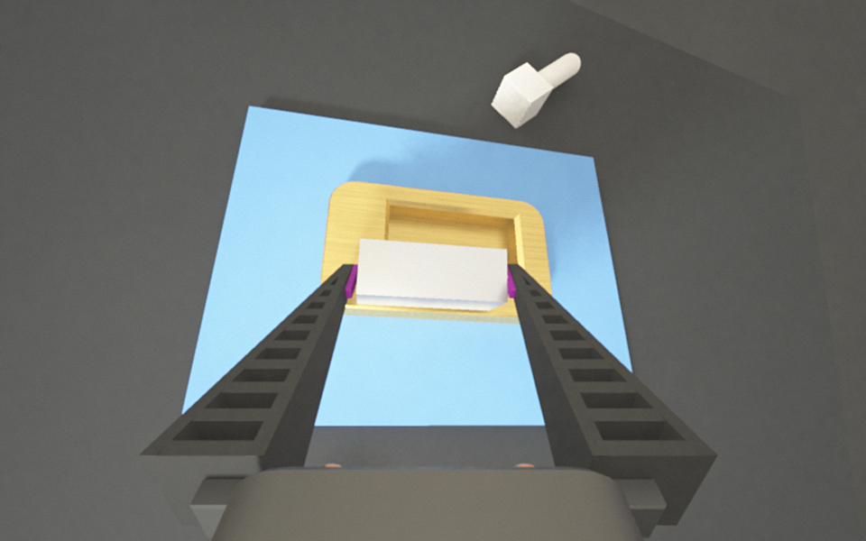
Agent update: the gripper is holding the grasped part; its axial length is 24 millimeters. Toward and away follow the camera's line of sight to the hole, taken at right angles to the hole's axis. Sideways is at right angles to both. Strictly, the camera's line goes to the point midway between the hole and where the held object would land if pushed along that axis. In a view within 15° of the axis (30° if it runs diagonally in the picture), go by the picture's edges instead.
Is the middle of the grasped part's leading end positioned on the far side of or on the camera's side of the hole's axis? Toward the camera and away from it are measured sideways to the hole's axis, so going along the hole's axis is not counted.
Camera's side
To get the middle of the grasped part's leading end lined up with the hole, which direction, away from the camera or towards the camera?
Away
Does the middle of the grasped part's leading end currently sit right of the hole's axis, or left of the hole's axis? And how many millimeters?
Left, 0.5 mm
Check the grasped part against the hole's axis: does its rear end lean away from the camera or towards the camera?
Towards
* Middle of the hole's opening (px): [455, 235]
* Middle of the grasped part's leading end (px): [425, 283]
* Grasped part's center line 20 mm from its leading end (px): [433, 273]
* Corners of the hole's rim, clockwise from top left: [390, 202], [515, 216], [520, 267], [388, 255]
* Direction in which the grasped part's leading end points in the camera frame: [-0.17, 0.23, 0.96]
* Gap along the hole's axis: 2.9 mm
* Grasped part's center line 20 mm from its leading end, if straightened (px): [435, 266]
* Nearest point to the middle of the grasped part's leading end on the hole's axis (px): [457, 232]
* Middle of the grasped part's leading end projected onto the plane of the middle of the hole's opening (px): [424, 285]
